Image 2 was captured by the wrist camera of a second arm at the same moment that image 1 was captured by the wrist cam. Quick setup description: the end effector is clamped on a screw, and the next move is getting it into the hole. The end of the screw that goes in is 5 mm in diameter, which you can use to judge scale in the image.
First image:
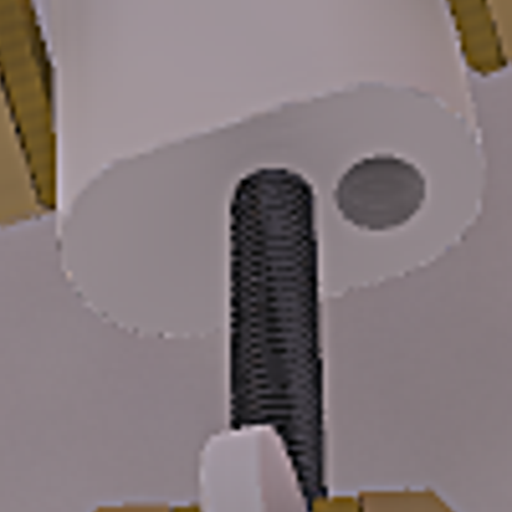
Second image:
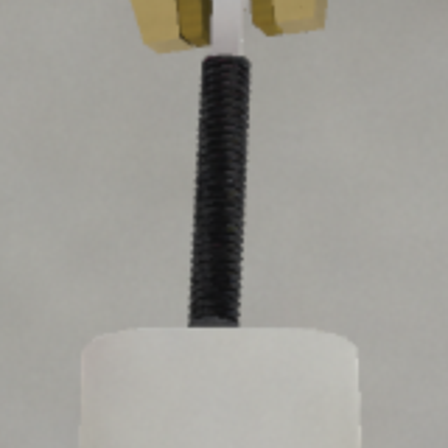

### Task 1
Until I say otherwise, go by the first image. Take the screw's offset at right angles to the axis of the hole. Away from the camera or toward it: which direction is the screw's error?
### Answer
Toward the camera.
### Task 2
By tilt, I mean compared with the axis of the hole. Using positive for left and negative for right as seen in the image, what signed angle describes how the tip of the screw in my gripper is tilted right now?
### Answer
-3°
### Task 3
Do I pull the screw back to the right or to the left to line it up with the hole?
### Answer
right
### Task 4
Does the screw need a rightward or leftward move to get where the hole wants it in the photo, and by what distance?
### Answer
Rightward, 6.3 mm
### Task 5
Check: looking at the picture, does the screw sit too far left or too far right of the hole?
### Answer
Too far left
